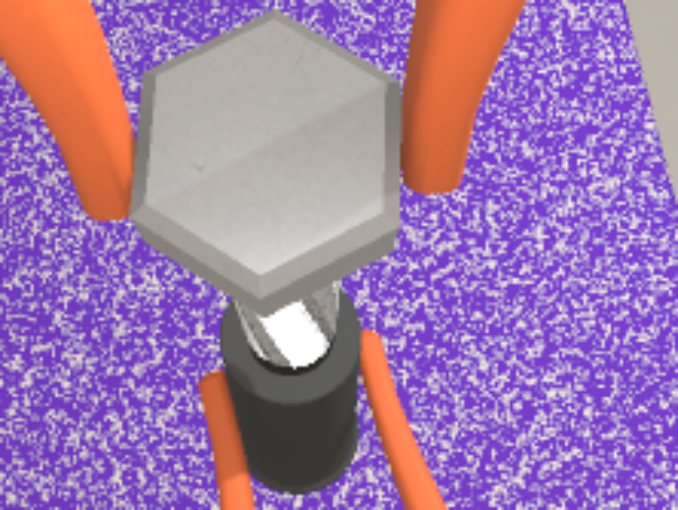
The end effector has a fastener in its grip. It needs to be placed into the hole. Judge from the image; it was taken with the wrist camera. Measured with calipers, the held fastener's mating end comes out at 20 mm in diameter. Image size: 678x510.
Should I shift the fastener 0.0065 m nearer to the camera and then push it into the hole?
No. That move goes the wrong way. Tilt the fastener's back end 12° further from the camera, pivoting on its tip. Shift the fastener 0.0065 m further from the camera. Then guide it straight in.

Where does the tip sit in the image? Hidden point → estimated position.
(290, 322)

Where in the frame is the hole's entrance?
(290, 333)

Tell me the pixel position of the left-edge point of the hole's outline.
(246, 336)

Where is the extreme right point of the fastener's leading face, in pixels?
(332, 319)

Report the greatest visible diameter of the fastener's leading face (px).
84

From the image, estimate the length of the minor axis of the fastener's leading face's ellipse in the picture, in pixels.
83

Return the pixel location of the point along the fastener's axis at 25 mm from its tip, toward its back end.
(287, 300)

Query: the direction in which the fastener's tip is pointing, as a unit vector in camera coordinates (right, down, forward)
[0.03, 0.32, 0.95]

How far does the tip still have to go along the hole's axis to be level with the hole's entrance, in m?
0.0240 m

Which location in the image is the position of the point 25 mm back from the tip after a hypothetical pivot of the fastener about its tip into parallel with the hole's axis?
(287, 275)

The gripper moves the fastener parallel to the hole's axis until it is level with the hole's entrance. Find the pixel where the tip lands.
(293, 360)
